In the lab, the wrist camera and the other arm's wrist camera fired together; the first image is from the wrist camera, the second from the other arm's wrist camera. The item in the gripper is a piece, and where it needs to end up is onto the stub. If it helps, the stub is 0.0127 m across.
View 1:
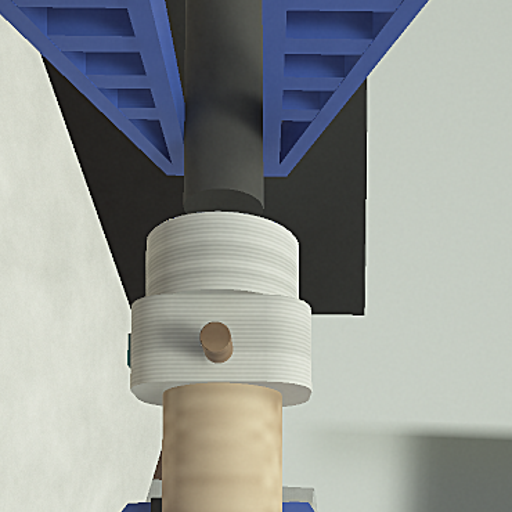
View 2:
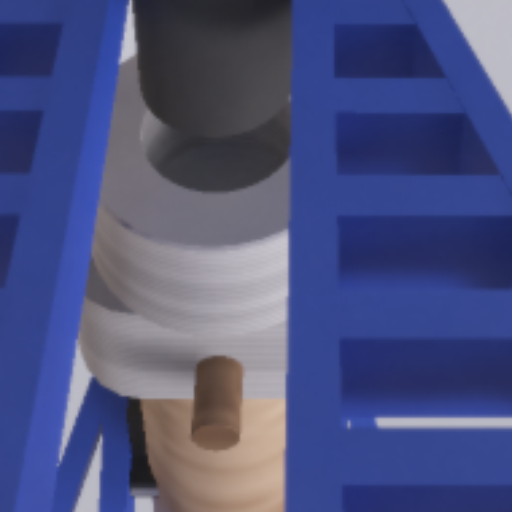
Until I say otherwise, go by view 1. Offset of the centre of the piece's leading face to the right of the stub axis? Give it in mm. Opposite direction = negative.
0.0
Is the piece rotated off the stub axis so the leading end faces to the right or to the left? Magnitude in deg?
0 degrees
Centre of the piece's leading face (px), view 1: [223, 246]
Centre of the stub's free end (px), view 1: [223, 209]
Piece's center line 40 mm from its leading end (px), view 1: [222, 499]
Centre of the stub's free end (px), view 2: [217, 76]
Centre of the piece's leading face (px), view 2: [219, 127]
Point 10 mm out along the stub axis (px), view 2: [221, 157]
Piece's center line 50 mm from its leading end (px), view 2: [234, 445]
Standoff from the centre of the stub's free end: 6.2 mm
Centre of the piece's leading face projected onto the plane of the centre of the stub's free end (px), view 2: [217, 76]
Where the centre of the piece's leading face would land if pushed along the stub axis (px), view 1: [223, 209]
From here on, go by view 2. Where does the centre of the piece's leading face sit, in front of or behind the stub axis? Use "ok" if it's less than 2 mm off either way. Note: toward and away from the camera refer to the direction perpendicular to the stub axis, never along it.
ok
